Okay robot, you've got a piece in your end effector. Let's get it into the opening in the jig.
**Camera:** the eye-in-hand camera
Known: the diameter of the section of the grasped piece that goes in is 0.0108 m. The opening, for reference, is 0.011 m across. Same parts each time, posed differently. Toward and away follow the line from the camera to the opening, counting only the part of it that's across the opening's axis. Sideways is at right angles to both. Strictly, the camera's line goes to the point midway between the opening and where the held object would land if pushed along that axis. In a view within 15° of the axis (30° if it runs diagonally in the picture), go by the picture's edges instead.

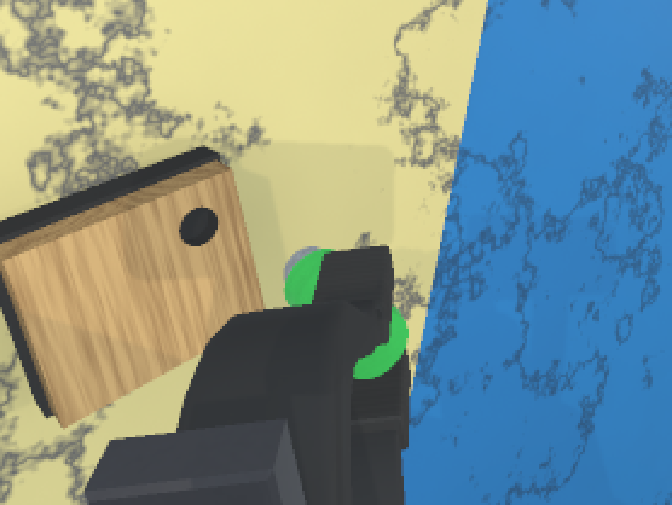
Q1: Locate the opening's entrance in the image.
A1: (199, 226)
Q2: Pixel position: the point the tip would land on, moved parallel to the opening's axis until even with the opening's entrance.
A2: (196, 201)

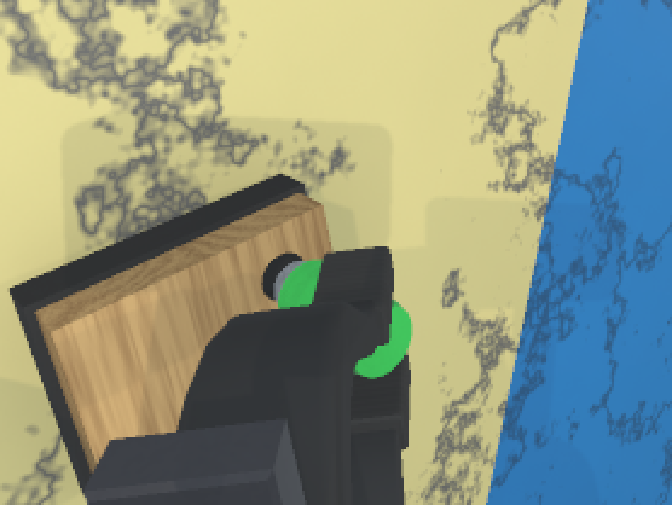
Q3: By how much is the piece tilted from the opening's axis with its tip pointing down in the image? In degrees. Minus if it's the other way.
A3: 0
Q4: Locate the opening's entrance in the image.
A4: (284, 277)
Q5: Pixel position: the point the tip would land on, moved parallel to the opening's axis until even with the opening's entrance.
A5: (284, 277)

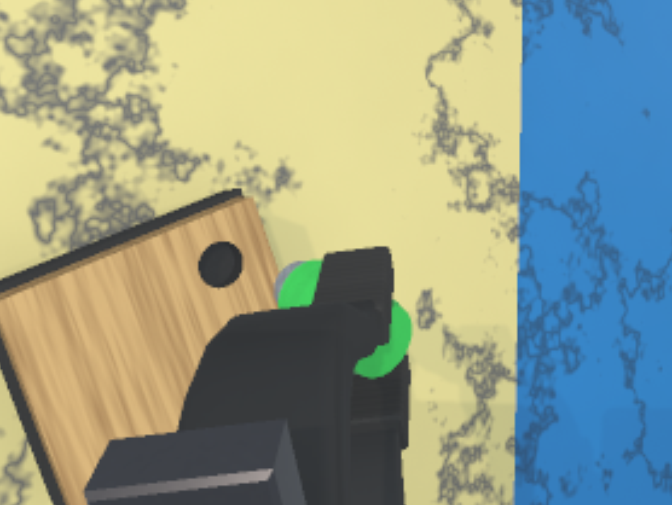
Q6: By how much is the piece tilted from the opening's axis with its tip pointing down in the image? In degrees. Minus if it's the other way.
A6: -14
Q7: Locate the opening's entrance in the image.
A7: (221, 264)
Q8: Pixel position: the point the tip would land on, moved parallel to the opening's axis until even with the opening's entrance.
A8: (247, 275)
